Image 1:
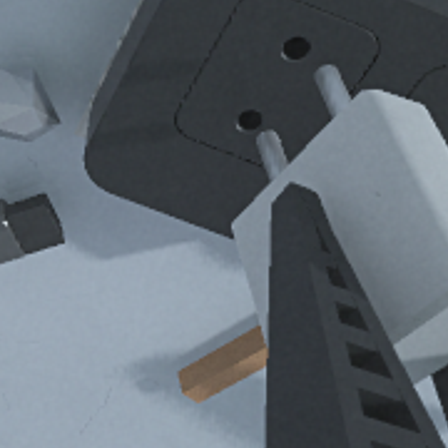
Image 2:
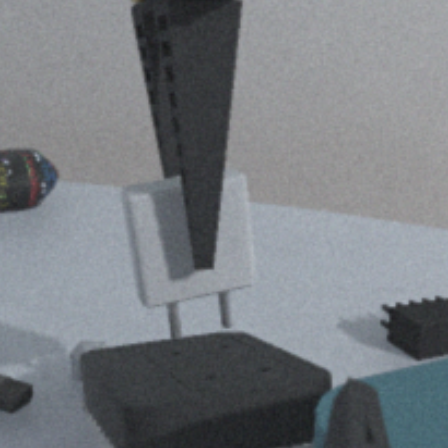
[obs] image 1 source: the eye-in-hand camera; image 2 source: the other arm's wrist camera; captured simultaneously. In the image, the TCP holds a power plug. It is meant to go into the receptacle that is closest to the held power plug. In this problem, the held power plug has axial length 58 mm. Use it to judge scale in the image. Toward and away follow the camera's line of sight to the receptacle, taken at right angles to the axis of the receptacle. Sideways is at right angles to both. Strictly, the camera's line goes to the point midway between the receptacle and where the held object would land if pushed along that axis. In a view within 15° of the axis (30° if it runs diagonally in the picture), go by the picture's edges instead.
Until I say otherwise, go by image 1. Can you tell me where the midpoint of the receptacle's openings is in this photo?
(272, 86)
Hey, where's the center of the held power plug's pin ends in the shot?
(294, 105)
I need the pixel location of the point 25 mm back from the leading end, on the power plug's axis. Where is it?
(334, 202)
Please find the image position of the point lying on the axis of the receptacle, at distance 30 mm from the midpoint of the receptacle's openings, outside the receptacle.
(290, 172)
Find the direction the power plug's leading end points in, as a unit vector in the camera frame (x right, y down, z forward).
[-0.06, -0.73, 0.68]
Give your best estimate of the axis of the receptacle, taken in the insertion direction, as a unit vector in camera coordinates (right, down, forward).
[0.14, -0.57, 0.81]
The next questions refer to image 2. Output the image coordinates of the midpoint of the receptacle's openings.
(197, 350)
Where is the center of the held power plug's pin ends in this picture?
(202, 332)
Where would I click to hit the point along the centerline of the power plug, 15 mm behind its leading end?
(197, 294)
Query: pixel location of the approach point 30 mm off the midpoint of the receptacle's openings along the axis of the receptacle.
(191, 270)
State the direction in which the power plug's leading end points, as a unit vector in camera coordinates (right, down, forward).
[0.12, 0.85, 0.51]
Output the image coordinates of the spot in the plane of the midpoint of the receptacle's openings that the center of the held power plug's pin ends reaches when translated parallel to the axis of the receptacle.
(204, 351)
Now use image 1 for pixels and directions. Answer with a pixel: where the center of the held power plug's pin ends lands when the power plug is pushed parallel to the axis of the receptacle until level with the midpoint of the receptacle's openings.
(289, 86)
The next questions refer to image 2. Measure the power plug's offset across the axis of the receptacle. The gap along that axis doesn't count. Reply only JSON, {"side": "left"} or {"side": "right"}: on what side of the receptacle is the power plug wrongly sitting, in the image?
{"side": "right"}
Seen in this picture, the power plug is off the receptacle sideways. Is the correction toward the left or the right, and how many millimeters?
Toward the left, 2 mm
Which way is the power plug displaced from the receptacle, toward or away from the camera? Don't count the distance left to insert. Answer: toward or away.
toward
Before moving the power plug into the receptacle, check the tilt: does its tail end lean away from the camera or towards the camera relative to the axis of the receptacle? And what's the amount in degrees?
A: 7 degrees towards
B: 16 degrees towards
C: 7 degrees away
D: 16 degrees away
B
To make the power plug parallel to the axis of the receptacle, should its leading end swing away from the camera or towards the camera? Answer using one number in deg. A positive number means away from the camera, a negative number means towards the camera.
-16
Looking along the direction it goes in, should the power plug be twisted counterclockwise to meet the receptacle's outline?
Yes.
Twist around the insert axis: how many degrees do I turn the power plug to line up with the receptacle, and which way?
5°, counterclockwise
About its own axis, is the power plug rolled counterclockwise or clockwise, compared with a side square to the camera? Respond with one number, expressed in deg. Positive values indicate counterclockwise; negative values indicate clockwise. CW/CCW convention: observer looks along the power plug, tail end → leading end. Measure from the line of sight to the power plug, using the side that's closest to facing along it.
11
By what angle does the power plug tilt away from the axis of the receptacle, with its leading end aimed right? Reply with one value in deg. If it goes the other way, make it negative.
3
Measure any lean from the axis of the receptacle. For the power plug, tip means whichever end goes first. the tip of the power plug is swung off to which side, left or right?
right
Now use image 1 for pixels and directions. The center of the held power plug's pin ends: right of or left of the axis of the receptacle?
right
